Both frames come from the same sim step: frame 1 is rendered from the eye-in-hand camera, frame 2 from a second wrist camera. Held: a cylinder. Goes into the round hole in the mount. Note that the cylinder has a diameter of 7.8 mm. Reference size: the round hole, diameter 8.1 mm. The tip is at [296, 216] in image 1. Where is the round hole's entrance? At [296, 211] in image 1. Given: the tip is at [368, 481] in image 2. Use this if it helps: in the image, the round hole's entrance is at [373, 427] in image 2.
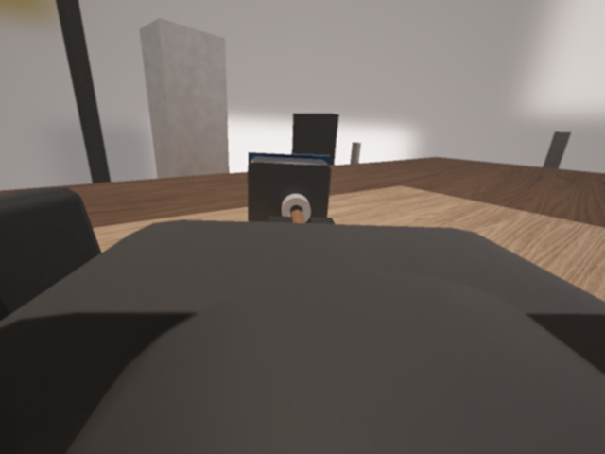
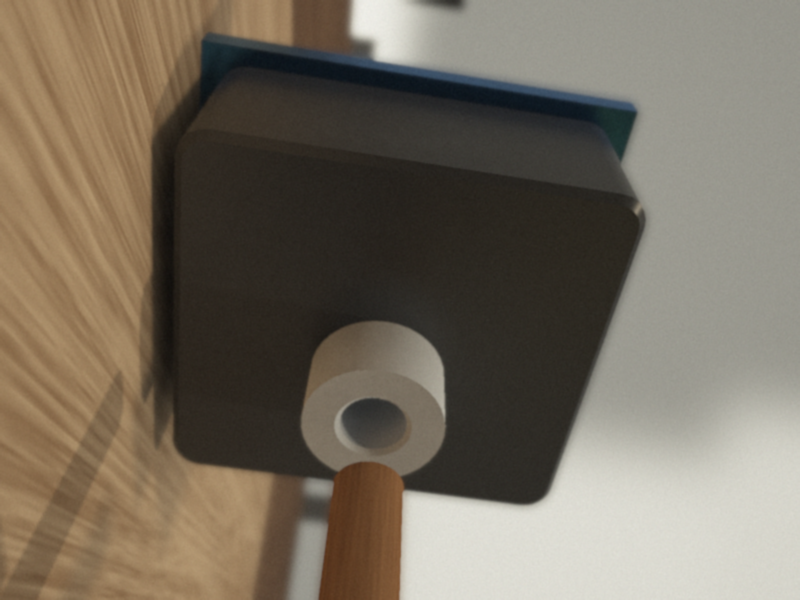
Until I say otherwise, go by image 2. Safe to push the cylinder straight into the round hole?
Yes. It's lined up and straight, so slide it straight in.
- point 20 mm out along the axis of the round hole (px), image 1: [298, 222]
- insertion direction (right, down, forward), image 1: [-0.07, -0.33, 0.94]
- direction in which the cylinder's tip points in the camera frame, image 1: [-0.07, -0.33, 0.94]
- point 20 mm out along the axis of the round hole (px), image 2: [362, 561]
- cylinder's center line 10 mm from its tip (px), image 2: [362, 553]
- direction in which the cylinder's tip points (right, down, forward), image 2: [0.02, -0.54, 0.84]
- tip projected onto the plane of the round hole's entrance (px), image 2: [373, 426]
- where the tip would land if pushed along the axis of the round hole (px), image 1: [296, 211]

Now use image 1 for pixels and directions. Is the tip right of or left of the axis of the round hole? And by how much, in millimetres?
left, 0.1 mm
